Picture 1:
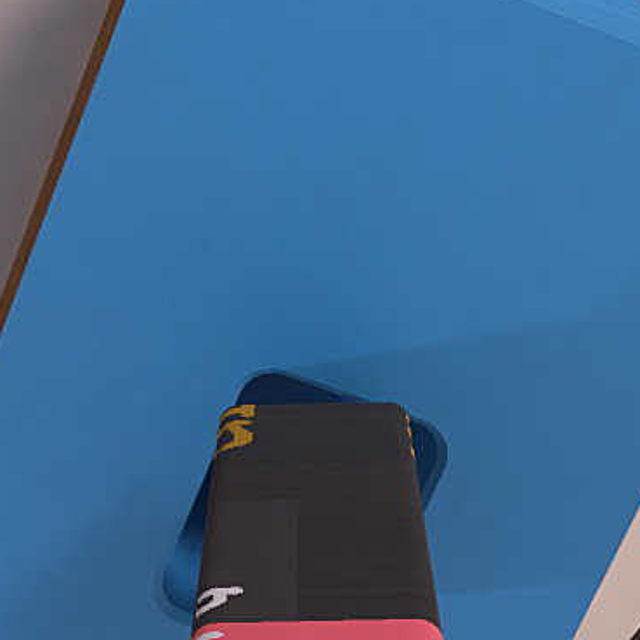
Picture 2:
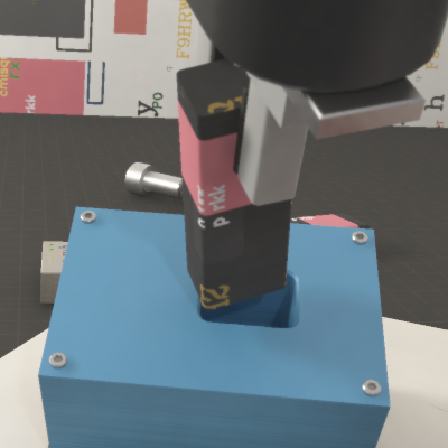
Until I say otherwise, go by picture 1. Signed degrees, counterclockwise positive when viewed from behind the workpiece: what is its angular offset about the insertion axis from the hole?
+23
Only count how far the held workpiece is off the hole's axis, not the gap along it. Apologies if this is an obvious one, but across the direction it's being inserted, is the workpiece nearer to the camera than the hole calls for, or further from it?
nearer
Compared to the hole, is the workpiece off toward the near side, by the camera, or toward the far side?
Toward the near side, 4.6 mm.
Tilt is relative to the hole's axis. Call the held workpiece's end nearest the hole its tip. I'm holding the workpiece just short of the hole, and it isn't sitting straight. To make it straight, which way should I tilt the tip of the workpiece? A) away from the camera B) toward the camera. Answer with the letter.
B
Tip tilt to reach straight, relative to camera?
4° toward the camera.
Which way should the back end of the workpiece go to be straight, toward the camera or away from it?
Away from the camera, by 4°.
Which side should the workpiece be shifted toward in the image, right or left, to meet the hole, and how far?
Left, 1.9 mm
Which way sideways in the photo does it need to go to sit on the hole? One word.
left
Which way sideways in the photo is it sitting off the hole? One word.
right
